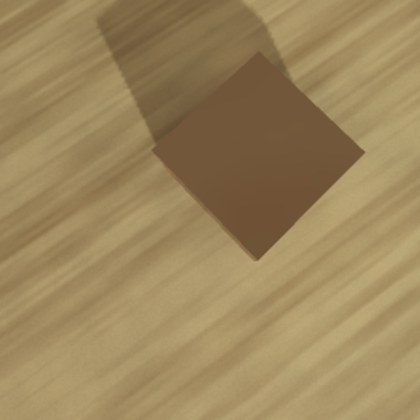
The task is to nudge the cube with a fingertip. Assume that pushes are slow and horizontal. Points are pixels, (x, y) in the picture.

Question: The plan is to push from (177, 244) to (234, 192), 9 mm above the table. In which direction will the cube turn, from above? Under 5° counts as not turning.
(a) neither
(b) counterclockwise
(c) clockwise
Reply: a
